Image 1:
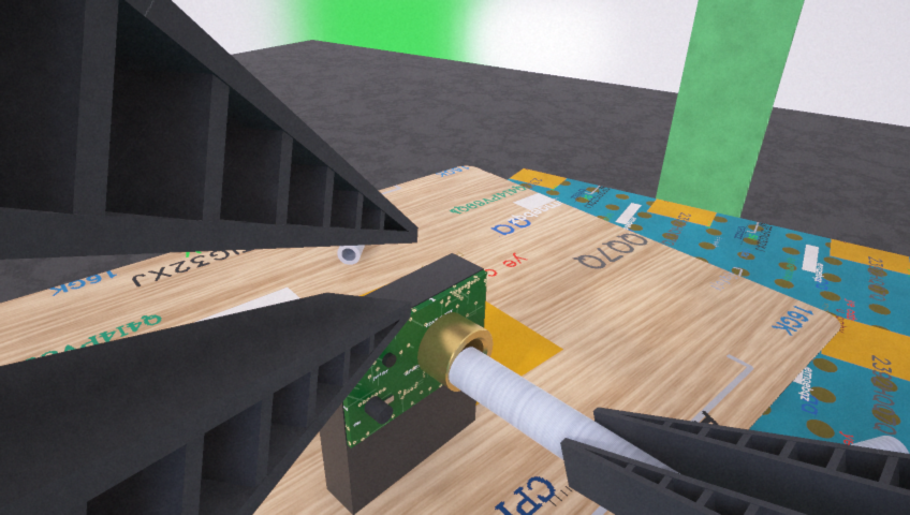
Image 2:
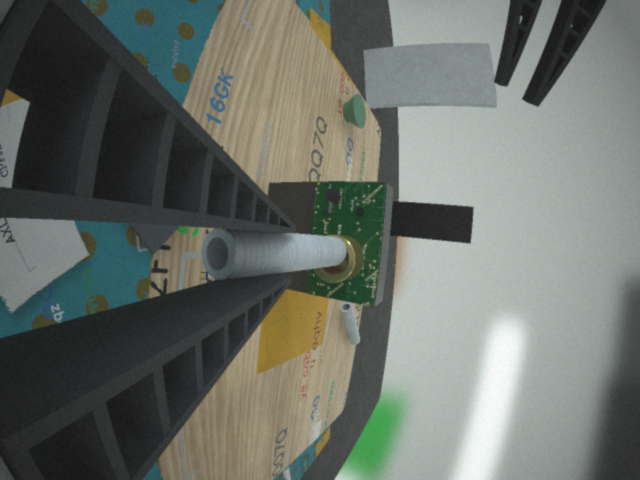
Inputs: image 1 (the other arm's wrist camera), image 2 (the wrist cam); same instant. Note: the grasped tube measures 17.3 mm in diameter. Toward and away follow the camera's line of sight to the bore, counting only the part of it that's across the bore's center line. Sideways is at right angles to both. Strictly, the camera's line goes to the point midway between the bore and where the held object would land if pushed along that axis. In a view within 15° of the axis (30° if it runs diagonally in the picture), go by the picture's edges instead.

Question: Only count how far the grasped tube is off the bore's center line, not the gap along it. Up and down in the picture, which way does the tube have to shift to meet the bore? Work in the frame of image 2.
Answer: Down
